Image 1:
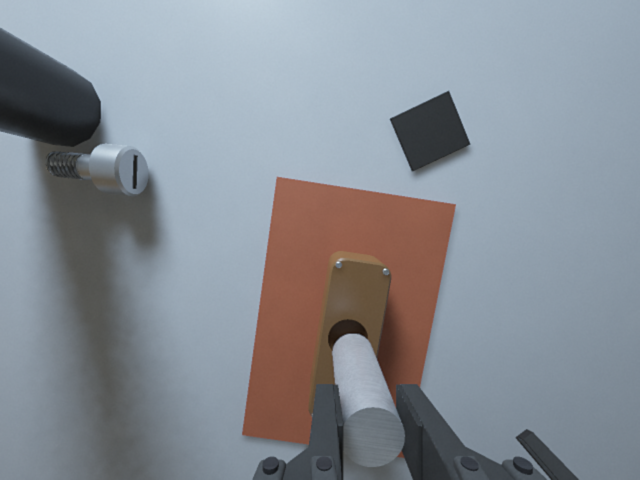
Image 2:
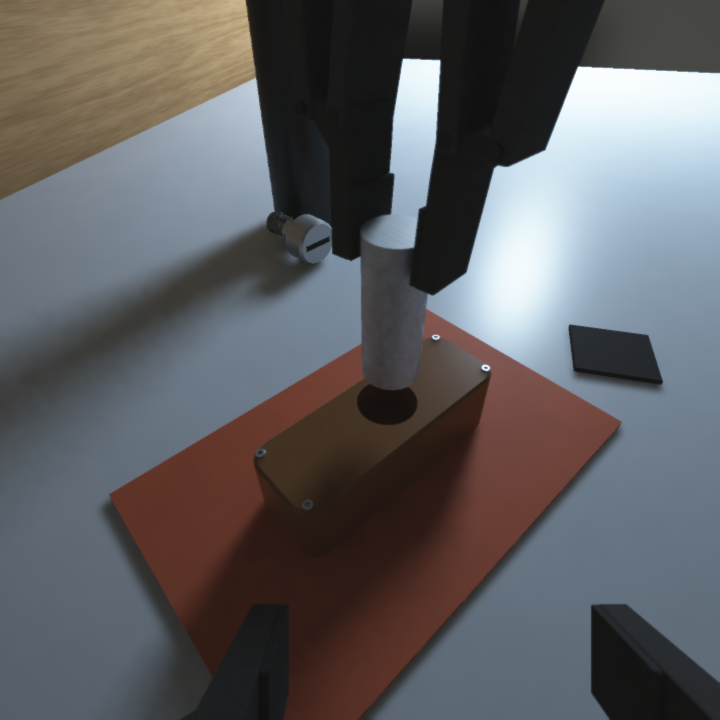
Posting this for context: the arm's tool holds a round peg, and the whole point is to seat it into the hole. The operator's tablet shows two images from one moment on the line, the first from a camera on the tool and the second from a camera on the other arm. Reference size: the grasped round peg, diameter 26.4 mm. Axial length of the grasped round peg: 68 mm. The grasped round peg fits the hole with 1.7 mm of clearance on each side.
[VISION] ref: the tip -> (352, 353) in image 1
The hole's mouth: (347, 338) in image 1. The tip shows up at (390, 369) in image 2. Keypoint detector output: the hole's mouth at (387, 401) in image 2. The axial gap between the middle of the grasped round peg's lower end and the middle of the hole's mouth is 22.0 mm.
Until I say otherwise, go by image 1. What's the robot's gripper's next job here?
It's lined up and straight, so push it straight in.
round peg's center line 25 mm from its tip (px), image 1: (357, 375)
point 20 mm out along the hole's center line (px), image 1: (350, 352)
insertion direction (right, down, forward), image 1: [0.00, -0.09, 1.00]
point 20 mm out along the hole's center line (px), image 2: (388, 372)
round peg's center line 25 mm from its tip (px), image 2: (392, 326)
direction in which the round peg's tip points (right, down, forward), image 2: [0.01, 0.74, 0.67]
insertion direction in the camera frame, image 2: [0.01, 0.74, 0.67]
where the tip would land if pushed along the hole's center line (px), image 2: (389, 401)
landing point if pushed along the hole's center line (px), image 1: (349, 338)
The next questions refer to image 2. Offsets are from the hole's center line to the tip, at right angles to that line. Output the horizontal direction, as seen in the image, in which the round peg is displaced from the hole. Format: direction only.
right
